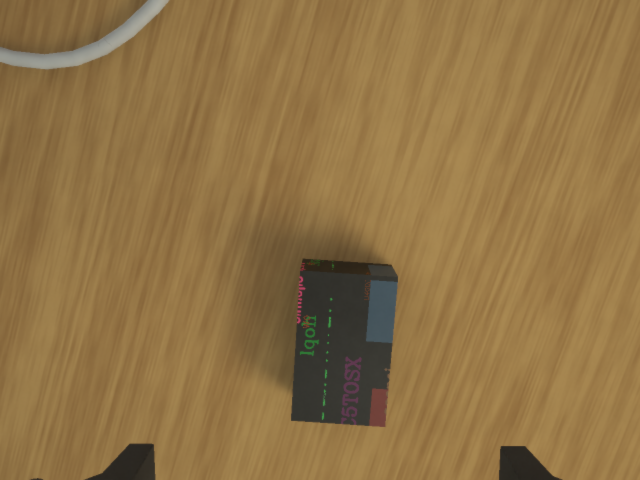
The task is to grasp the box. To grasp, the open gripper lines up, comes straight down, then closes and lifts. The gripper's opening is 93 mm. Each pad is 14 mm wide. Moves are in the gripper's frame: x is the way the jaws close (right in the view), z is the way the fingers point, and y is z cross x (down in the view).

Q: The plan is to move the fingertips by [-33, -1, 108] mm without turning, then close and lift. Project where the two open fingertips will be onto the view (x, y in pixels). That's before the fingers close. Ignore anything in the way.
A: [149, 339] and [357, 340]

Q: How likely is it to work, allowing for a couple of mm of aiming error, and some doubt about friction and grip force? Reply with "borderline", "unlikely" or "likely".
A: unlikely

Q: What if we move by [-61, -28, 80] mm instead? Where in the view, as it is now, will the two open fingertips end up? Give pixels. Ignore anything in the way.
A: [54, 297] and [289, 298]

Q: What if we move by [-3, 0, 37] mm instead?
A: [177, 410] and [459, 412]
